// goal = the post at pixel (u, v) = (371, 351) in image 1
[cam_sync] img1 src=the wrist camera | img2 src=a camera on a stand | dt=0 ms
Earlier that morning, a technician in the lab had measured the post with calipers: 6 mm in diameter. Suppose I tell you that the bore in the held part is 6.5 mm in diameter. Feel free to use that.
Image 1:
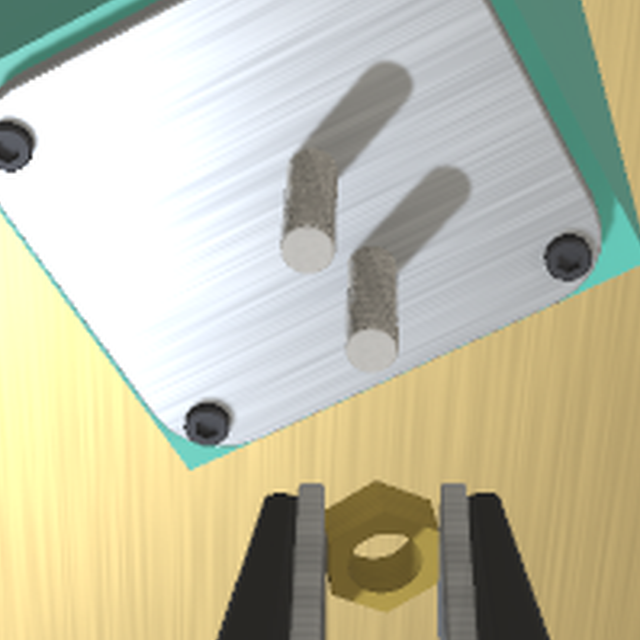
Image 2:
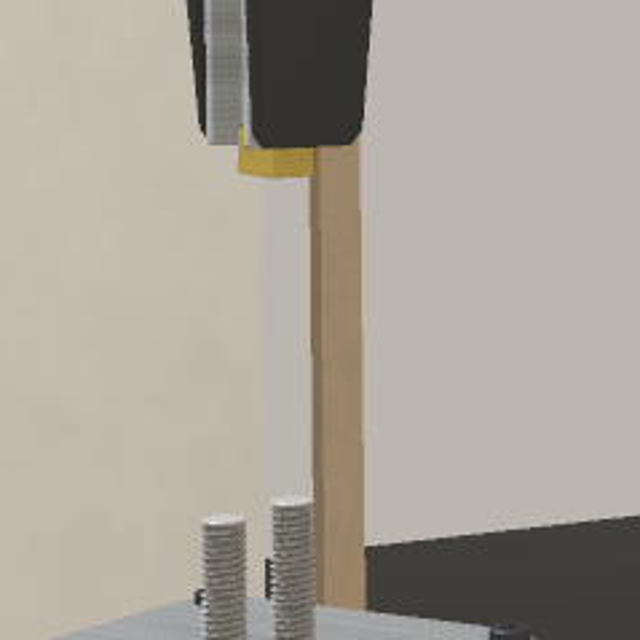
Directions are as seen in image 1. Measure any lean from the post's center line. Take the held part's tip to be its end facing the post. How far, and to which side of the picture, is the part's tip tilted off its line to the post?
8.4° to the left
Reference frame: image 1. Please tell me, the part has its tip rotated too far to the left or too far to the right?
Too far to the left.
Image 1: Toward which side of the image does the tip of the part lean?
Left
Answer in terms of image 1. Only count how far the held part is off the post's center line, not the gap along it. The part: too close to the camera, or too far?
Too close
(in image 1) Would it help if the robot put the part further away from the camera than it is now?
Yes
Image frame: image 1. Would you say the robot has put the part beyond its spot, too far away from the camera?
No
